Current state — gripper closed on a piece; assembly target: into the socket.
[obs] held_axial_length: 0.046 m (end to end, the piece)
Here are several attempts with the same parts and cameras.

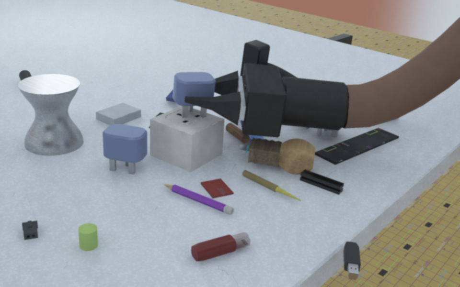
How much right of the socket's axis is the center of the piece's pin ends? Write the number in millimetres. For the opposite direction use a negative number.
7.7
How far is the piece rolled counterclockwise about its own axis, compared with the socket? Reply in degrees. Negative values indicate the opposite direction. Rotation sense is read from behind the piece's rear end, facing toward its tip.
-37
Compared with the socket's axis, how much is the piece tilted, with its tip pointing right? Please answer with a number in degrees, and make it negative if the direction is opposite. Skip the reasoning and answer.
-2
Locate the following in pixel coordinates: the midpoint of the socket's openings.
(185, 116)
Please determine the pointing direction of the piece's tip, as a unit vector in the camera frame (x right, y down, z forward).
[-0.11, 0.88, 0.47]

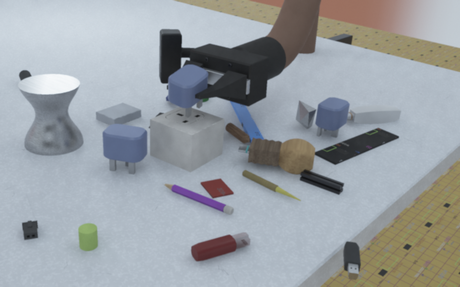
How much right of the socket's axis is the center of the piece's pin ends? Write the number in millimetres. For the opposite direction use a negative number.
2.0
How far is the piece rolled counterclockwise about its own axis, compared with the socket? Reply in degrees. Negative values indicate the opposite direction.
4
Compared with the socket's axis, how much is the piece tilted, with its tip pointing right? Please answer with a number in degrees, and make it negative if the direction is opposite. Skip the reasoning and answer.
-1
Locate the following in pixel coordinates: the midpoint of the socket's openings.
(185, 116)
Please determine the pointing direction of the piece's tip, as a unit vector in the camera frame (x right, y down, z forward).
[-0.09, 0.76, 0.64]

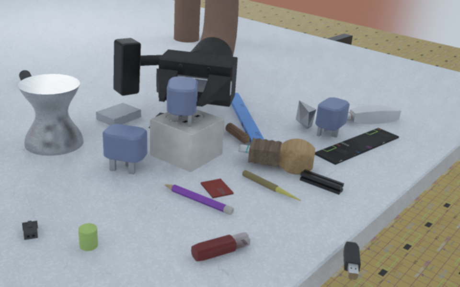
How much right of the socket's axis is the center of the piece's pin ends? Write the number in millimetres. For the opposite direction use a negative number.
-3.7
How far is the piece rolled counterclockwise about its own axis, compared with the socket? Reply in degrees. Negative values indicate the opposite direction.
36
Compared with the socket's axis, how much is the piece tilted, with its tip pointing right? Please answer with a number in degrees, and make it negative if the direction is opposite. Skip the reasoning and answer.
0
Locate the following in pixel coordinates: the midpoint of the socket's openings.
(185, 116)
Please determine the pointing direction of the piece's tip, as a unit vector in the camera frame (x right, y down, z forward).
[-0.07, 0.90, 0.44]

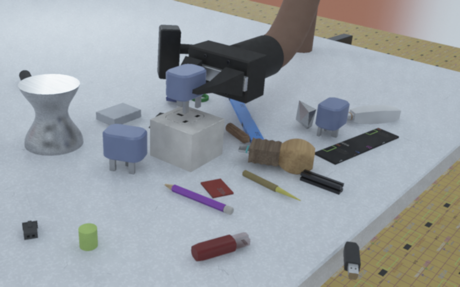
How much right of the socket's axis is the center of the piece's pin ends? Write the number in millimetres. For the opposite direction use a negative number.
0.0
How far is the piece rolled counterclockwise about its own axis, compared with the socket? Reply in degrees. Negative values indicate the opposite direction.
0
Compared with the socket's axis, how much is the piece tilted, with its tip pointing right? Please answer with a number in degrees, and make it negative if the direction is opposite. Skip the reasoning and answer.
0
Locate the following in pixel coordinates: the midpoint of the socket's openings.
(185, 116)
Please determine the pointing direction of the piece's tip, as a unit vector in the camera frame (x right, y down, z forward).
[-0.07, 0.90, 0.44]
